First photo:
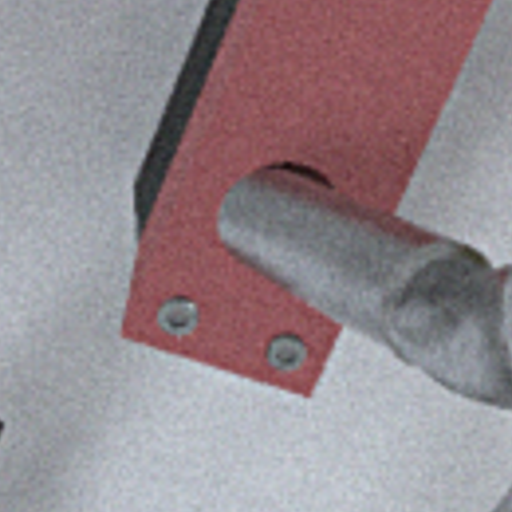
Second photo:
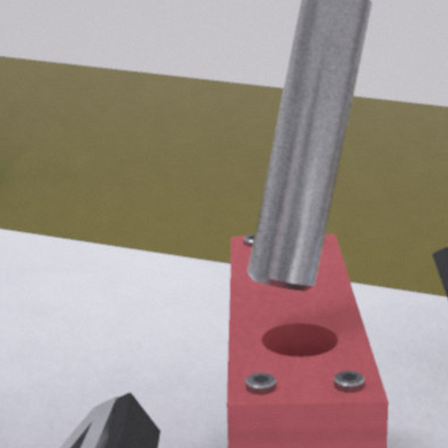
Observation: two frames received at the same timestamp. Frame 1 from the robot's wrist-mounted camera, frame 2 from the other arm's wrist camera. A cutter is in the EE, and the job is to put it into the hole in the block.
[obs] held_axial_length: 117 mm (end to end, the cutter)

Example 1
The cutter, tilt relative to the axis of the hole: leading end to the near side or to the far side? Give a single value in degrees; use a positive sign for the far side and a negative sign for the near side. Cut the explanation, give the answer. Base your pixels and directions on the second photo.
-17
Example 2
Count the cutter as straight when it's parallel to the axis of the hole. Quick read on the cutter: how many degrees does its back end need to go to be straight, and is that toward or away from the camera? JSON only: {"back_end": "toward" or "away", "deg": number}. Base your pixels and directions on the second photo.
{"back_end": "toward", "deg": 17}
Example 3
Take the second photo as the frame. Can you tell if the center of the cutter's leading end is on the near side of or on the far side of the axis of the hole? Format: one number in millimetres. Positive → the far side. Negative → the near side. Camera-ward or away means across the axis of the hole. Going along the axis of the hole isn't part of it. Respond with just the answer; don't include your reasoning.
+1.9
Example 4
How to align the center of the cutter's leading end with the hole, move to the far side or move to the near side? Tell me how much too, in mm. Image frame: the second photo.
1.9 mm to the near side
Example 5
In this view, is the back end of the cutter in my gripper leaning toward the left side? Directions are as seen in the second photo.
No
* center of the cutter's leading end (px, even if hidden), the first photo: [267, 218]
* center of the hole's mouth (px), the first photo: [287, 214]
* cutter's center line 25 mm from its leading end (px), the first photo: [341, 256]
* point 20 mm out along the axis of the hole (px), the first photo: [289, 275]
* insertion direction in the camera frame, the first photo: [-0.22, -0.36, 0.91]
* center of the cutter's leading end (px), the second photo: [279, 285]
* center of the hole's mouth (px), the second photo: [299, 339]
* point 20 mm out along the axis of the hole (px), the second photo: [299, 234]
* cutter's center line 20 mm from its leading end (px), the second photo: [301, 174]
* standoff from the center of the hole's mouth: 9.9 mm
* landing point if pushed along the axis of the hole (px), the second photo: [280, 335]
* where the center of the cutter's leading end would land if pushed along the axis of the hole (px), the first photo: [267, 190]
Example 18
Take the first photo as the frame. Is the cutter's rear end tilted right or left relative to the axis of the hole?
right
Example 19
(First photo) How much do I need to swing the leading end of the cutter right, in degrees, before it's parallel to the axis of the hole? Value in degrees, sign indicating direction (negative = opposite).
+18
